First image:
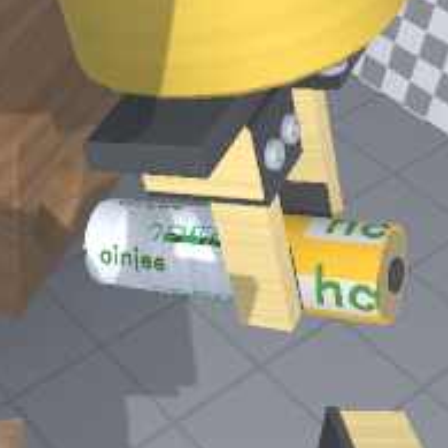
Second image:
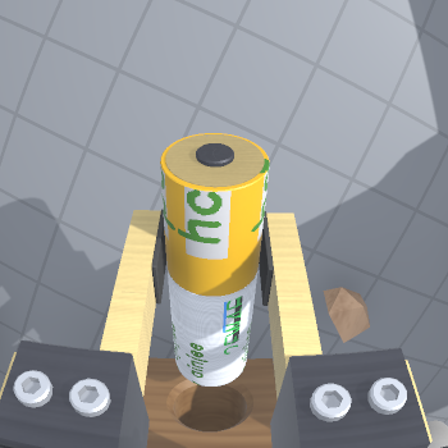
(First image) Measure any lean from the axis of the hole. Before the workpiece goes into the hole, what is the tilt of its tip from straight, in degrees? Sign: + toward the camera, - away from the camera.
-16°

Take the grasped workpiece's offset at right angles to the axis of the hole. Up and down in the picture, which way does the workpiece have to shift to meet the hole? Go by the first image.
Up

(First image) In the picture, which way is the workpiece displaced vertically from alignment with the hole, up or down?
Down

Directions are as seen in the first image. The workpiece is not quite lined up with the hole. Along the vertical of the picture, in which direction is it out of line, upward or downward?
Downward

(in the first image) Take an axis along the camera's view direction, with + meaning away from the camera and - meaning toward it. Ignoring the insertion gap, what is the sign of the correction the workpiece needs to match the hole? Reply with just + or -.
-

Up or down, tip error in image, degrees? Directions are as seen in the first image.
Down 12°
